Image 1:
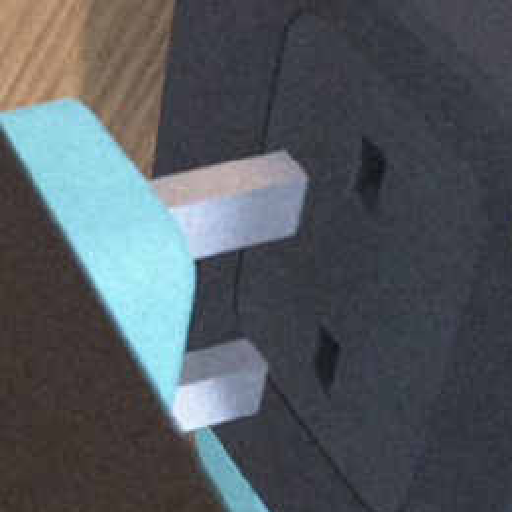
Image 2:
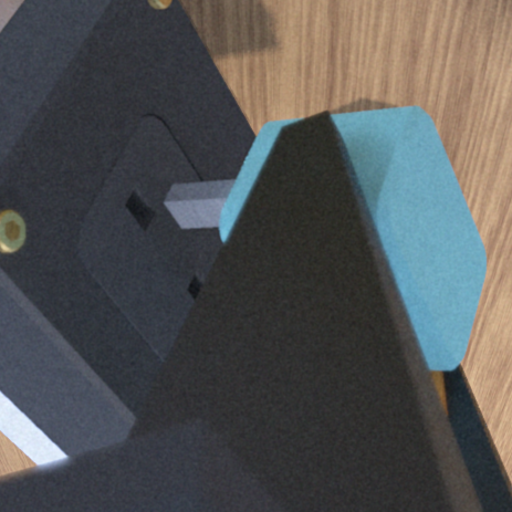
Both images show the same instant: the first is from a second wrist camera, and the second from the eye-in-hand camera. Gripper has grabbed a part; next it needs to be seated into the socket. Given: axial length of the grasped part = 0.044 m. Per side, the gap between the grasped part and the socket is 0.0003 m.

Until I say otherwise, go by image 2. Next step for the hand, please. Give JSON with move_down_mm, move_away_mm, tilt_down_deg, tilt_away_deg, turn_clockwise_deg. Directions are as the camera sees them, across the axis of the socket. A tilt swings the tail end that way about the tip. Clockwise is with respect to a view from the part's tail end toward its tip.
{"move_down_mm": 0.1, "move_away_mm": -0.1, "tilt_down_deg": 0, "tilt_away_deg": 0, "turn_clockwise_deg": 0}
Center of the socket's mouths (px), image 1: [343, 270]
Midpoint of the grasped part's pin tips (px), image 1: [274, 287]
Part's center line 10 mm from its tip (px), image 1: [176, 311]
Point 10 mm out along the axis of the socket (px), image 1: [246, 294]
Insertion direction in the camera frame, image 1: [0.95, -0.23, 0.23]
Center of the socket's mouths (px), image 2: [171, 252]
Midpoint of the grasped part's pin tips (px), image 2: [205, 250]
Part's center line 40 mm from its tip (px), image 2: [421, 242]
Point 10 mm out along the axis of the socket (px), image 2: [219, 250]
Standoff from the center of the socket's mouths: 7.1 mm
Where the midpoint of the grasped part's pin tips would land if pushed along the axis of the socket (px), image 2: [171, 251]
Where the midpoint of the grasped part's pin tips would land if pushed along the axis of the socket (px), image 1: [342, 270]
